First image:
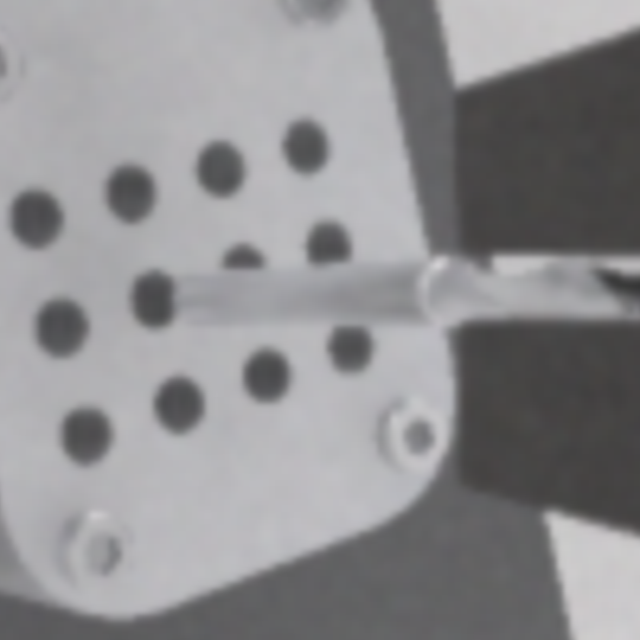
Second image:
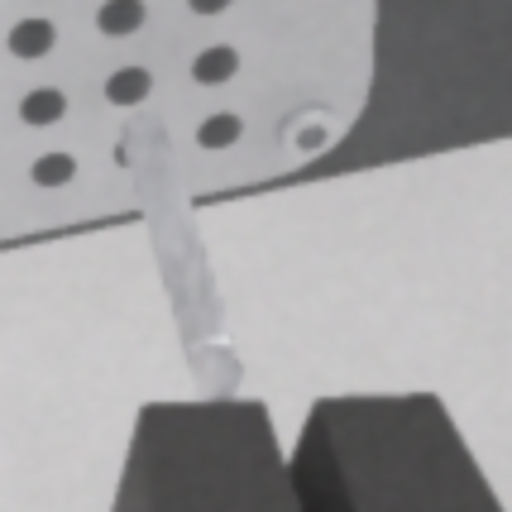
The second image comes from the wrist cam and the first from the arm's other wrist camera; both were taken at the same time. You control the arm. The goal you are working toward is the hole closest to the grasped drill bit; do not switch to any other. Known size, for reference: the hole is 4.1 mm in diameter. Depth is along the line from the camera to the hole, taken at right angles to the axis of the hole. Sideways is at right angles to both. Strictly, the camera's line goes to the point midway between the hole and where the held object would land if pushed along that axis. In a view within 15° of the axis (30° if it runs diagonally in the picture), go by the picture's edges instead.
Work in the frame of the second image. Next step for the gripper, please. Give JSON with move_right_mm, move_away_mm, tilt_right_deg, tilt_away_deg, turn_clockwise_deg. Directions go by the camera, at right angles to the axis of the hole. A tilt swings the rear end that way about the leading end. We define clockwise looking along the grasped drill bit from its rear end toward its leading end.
{"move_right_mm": 0.0, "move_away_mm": 0.0, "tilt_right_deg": 0, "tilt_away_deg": 0, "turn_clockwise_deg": 0}
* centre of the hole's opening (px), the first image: (155, 299)
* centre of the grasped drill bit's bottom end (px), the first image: (195, 298)
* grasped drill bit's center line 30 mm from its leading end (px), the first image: (485, 291)
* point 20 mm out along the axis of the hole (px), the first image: (322, 295)
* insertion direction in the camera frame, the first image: [-0.51, 0.03, 0.86]
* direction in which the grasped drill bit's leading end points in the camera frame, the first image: [-0.51, 0.03, 0.86]
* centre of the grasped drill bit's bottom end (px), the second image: (140, 125)
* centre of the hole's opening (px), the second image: (128, 86)
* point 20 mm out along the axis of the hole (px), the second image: (177, 244)
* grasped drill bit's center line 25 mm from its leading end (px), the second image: (206, 339)
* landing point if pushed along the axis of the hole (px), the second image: (128, 86)
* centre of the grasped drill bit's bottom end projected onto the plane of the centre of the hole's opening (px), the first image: (155, 299)
